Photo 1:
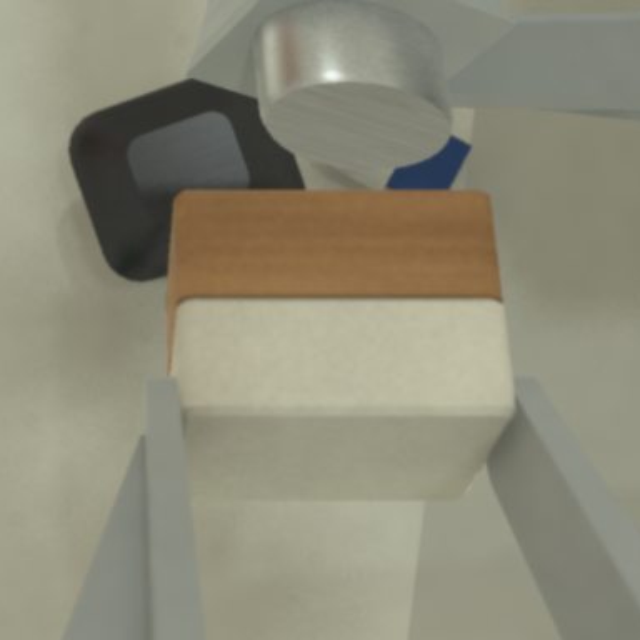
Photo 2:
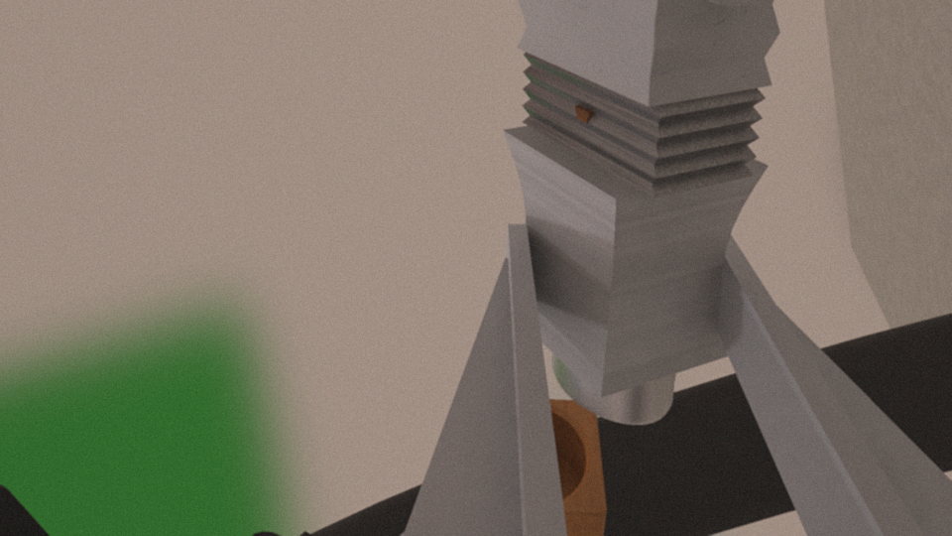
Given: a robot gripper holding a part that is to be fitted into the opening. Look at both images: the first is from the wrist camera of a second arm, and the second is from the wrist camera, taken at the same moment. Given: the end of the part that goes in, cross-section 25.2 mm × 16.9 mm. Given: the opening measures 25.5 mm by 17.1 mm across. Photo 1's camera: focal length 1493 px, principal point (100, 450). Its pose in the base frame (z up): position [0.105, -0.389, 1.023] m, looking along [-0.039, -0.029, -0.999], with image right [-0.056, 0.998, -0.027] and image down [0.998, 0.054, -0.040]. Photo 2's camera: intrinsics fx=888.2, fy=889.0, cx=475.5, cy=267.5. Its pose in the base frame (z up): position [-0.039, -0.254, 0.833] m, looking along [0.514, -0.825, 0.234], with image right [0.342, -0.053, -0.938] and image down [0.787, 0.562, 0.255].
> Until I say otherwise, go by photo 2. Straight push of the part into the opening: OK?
No. Swing the part's back end 3° closer to the camera, pivoting on its leading end. Twist it 30° clockwise, as seen from its back end. Shift the part 10.8 mm left and 6.2 mm farther from the camera. Then push it straight in.
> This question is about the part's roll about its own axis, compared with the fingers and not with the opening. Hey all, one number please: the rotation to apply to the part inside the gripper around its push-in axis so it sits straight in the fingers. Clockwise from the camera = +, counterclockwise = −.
27°
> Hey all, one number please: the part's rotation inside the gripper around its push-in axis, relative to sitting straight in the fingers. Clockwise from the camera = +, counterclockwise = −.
-27°
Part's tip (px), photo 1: (359, 128)
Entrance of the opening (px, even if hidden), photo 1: (318, 247)
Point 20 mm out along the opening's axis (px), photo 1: (307, 89)
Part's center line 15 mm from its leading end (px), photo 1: (344, 21)
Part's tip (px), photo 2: (609, 382)
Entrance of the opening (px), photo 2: (540, 449)
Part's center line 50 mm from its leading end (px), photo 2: (633, 88)
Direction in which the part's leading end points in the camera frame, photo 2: [0.00, 0.88, 0.47]
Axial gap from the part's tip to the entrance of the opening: 22.1 mm
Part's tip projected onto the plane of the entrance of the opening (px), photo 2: (597, 480)
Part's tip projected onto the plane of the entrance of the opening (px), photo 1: (373, 295)
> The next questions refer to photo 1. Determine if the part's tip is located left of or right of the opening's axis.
Right
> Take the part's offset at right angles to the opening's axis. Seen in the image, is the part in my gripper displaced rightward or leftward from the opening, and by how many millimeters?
Rightward, 5.3 mm
